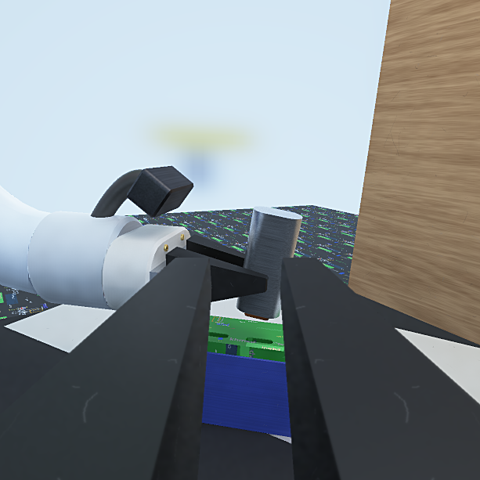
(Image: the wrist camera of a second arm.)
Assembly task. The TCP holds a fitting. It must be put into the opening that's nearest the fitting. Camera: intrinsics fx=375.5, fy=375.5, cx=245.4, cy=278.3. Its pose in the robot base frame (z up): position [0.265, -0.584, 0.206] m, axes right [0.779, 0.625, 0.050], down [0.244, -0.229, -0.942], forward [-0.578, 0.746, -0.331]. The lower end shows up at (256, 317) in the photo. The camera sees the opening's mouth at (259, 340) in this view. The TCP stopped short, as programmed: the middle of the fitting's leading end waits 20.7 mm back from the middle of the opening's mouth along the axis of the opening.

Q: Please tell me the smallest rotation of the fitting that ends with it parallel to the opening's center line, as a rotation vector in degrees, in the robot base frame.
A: [1, -8, 0]
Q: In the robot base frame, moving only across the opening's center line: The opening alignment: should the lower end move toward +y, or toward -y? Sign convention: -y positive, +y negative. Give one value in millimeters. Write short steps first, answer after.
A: Move to the right ≈ 3.4 mm, along [0.82, 0.58, 0.00]
Move away from the viewer ≈ 2.8 mm, along [-0.58, 0.82, 0.00]
y: 3.4 × 0.58 + 2.8 × 0.82 = 4.3 mm
So: -4.3
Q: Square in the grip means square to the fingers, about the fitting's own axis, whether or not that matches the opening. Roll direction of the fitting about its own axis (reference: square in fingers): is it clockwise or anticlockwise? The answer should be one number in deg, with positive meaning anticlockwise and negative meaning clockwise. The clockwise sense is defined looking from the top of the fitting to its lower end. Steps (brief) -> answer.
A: Across its lower end, its midline runs from (245, 314) to (267, 320)
Square in the fingers, that would run from (245, 314) to (267, 320)
So it's rolled about 0°
So: 0
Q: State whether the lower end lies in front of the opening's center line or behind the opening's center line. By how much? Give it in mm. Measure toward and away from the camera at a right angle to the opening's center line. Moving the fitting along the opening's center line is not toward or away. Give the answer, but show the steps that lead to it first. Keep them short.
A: Lower end at (256, 317), opening at (259, 340)
Gap along the axis ≈ 20.7 mm
Pushed straight in, it lands at (254, 341)
Its miss has a component of 1.7 px toward the viewer
Scale that way ≈ 0.63 px/mm
Offset = 1.7 / 0.63 = 2.7 mm
So: in front, 2.7 mm
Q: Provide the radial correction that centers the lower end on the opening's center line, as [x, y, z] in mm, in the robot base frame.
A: [1.2, 4.2, 0.0]
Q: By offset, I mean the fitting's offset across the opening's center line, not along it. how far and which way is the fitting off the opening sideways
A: 3.4 mm left
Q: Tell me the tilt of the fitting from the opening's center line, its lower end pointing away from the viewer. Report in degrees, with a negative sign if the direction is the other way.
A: 4
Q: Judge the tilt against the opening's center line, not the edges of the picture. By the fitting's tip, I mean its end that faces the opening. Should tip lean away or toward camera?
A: toward
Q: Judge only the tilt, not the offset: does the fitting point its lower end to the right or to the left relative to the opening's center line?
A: left
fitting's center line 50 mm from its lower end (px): (269, 255)
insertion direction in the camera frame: [-0.05, 0.94, 0.33]
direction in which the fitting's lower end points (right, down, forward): [-0.17, 0.90, 0.40]
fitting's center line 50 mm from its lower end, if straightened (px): (260, 253)
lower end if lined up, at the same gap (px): (261, 316)
